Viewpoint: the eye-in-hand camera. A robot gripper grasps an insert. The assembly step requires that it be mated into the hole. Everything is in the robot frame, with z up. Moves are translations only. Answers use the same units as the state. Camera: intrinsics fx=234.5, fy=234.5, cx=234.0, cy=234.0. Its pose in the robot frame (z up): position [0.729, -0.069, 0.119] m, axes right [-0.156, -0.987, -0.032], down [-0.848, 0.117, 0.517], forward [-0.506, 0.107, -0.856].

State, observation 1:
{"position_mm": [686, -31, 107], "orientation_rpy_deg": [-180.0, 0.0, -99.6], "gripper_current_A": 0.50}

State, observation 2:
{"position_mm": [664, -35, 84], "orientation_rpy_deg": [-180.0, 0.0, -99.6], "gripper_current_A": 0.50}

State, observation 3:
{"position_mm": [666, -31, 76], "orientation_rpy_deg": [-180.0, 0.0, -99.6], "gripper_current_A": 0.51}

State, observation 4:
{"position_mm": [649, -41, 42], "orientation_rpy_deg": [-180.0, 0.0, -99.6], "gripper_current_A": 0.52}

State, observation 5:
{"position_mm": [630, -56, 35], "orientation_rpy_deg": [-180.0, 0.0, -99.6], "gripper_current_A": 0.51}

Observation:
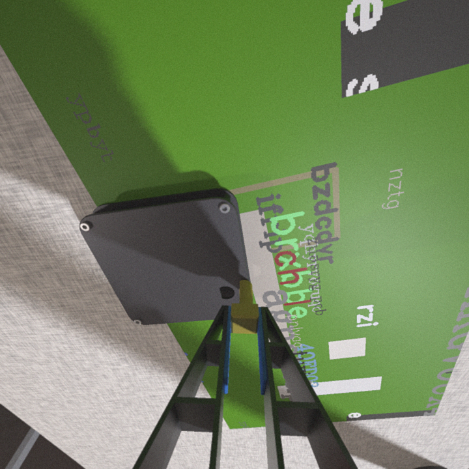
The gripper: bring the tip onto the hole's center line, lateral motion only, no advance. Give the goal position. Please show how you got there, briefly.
Now at [630, -56, 35]
Move by [-5, 12, 0]
x: 630 - 5 = 625
y: -56 + 12 = -44
z: 35 + 0 = 35
=> [625, -44, 35]

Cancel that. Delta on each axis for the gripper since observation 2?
[-34, -21, -49]

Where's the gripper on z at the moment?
35

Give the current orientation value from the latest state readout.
[-180.0, 0.0, -99.6]
